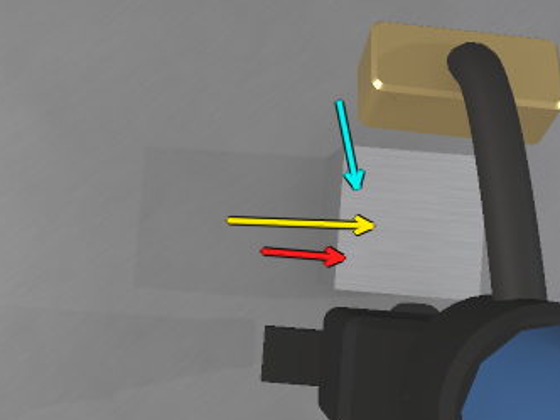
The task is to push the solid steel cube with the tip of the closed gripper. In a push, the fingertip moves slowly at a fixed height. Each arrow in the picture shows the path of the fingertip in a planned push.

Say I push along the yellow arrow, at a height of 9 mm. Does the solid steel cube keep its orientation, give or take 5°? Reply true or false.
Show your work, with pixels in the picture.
The push goes from (229, 220) to (370, 225).
In the picture, it goes mostly right.
The center of mass is at (396, 224). Projected to the push's height, it's at (387, 225).
The push's line passes through the center of mass.
Pushing right, through the center of mass, slides it with almost no turn.
Answer: true
